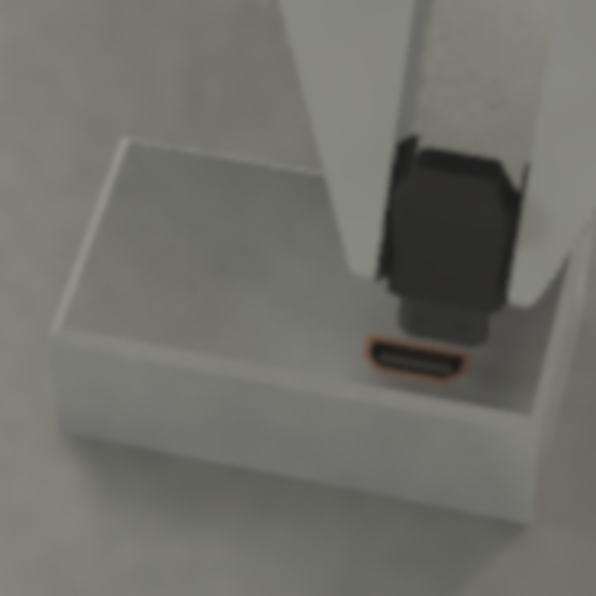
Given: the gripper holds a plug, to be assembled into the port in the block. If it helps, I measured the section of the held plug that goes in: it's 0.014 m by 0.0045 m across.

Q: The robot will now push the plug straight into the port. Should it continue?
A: No. Tilt the plug's top 8.7° towards the camera, pivoting on its tip. Shift the plug 4.1 mm left and 1.2 mm away from the camera. Then push it straight in.
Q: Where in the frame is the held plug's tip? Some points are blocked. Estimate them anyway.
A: [442, 333]
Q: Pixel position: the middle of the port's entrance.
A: [415, 360]
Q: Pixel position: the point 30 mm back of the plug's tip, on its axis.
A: [457, 184]
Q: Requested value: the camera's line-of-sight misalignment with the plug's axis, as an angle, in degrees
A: 45.9°
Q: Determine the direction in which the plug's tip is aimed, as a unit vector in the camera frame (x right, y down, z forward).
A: [0.00, 0.69, 0.72]
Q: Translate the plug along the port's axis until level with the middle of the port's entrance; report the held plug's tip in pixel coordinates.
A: [441, 368]
